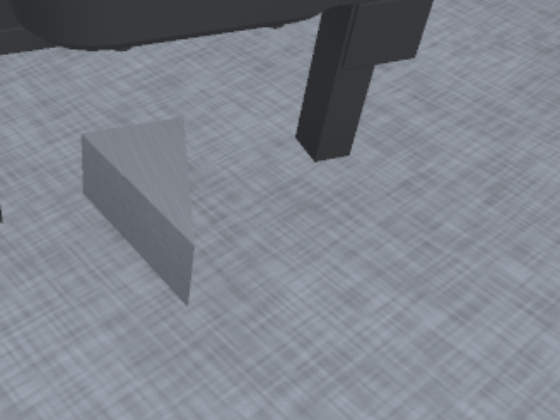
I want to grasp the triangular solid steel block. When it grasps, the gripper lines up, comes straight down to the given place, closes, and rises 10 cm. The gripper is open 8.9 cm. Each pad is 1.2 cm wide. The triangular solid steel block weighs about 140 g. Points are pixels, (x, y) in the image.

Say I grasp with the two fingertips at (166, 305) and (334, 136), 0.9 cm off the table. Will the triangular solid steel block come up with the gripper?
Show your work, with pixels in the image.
Way in: clear.
The fingers overlap it by 1.4 cm from their tips.
Width at the pads: 0.5 cm
Once gripped, the pads press on it about 15° from head-on.
Weight: about 140 g
Center of mass: (149, 191), 2.9 cm horizontally from the middle of where it's gripped
The pads can hold that.
Answer: Yes
